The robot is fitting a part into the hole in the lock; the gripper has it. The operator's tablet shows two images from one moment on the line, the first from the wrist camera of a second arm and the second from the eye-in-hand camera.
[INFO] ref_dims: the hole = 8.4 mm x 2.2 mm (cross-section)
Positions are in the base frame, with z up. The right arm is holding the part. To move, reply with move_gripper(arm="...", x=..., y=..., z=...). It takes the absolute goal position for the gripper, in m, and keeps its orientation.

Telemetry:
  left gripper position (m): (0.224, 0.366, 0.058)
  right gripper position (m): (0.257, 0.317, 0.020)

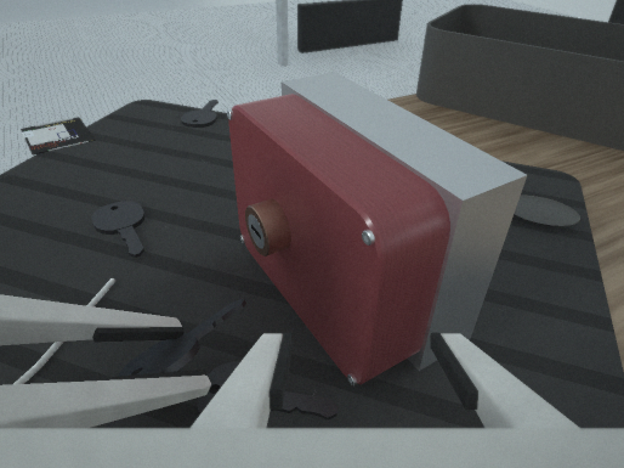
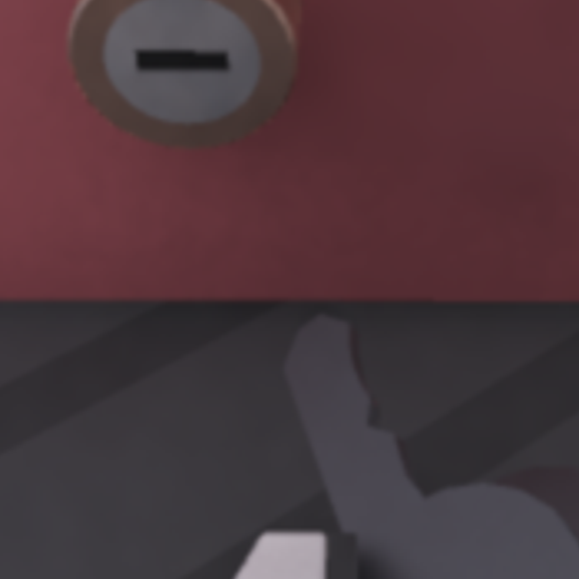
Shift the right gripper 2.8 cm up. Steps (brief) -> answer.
Now at (0.257, 0.317, 0.020)
Move by (0.000, 0.000, 0.028)
x: 0.257 + 0.000 = 0.257
y: 0.317 + 0.000 = 0.317
z: 0.020 + 0.028 = 0.048
=> move_gripper(arm="right", x=0.257, y=0.317, z=0.048)
